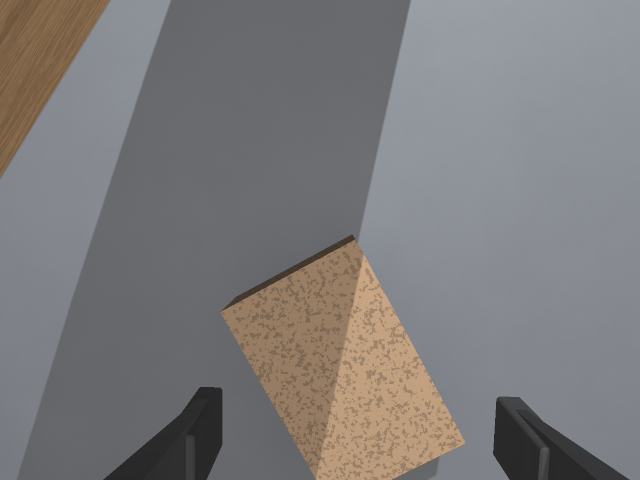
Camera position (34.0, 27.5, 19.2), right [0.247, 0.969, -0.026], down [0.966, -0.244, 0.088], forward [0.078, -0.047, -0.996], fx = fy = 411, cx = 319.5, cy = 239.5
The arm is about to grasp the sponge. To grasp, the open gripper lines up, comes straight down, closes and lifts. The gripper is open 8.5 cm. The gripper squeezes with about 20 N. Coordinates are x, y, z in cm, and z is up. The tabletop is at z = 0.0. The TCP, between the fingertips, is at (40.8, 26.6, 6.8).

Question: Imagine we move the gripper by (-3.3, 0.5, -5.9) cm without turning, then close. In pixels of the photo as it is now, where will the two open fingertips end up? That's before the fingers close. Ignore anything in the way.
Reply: (248, 280) and (436, 285)

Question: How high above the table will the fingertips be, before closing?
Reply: 0.9 cm

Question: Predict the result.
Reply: A finger hits the sponge on the way in.
